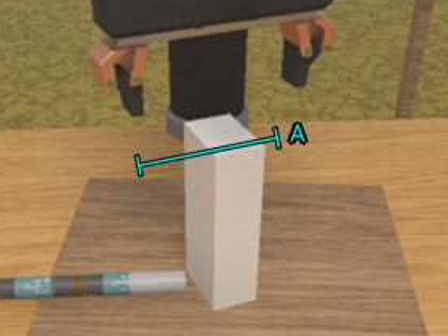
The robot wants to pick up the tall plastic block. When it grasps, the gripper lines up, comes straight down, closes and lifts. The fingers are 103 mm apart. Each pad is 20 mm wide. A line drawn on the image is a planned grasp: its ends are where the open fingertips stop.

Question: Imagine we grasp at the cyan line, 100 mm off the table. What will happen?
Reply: It's held firmly, and lifts cleanly.
